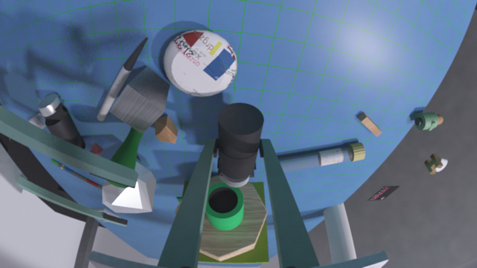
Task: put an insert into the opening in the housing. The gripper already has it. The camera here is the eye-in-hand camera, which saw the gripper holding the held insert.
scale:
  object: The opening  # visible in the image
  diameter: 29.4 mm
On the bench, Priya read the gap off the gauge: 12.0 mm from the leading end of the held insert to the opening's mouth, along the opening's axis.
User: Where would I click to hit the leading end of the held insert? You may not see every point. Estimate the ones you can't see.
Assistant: (235, 175)
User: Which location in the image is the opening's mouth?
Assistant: (223, 199)
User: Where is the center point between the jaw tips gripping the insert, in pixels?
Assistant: (238, 140)
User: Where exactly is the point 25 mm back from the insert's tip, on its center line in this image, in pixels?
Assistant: (236, 161)
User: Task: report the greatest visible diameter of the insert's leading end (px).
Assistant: 26
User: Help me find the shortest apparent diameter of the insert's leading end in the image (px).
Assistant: 22
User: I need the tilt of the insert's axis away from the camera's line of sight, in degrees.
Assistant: 30
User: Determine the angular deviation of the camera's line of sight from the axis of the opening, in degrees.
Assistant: 26
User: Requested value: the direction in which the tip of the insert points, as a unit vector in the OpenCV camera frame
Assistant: [-0.06, 0.66, 0.75]
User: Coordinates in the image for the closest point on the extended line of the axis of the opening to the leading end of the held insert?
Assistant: (222, 194)
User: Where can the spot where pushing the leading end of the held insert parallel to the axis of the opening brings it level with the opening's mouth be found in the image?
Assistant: (235, 181)
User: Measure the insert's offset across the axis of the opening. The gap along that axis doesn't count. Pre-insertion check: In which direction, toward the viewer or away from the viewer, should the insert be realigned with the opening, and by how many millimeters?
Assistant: Toward the viewer, 19.5 mm
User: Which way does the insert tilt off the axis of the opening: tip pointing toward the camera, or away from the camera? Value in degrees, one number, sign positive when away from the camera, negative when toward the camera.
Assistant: 3
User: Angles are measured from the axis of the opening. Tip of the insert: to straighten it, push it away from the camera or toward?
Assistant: Toward
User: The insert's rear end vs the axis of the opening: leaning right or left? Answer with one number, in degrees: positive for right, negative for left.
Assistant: 3
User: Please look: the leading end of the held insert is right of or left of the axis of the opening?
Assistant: Right
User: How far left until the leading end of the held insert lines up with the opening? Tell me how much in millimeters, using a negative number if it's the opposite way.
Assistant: 14.1
